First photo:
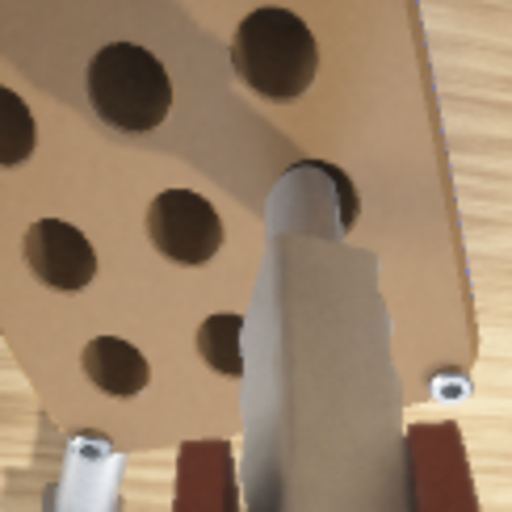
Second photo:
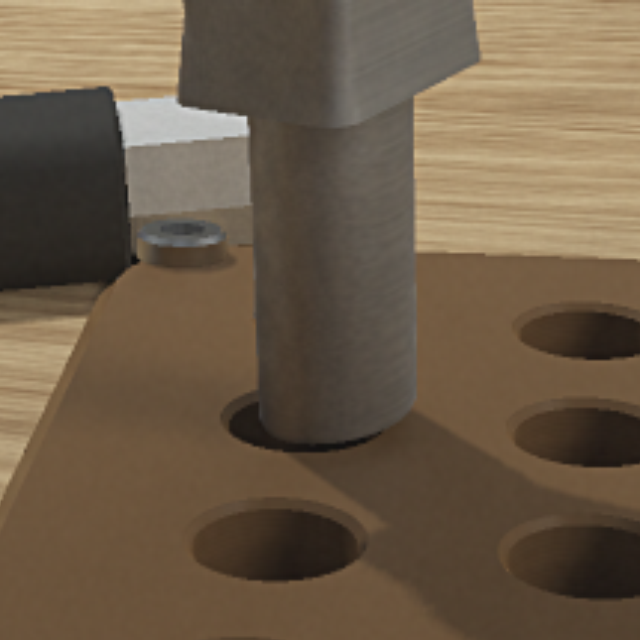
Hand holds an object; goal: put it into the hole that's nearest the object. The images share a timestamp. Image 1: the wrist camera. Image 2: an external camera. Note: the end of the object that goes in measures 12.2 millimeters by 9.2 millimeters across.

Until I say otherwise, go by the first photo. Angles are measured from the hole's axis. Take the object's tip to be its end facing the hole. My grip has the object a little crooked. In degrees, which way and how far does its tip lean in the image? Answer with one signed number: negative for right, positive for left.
2°
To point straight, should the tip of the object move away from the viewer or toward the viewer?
toward
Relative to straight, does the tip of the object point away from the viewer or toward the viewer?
away
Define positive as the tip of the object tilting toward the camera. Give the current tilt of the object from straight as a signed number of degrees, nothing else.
-5
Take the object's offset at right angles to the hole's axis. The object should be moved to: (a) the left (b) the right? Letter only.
b
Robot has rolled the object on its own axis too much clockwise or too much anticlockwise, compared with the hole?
clockwise
